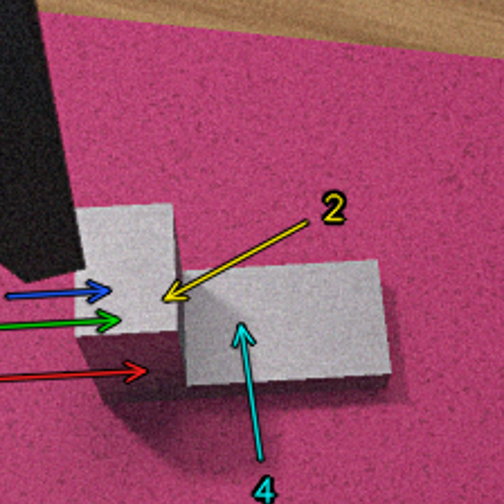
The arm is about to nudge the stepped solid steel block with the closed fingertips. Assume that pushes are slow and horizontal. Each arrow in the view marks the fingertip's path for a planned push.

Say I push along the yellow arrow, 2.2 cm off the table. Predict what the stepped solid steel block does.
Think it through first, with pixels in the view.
The push goes from (306, 222) to (166, 298).
In the view, it goes mostly left.
The center of mass is at (188, 316). Projected to the push's height, it's at (188, 311).
The push's line passes above the center of mass.
Pushing left, above the center of mass, turns it counterclockwise.
Answer: It slides, and turns counterclockwise by about 15° (seen from above).
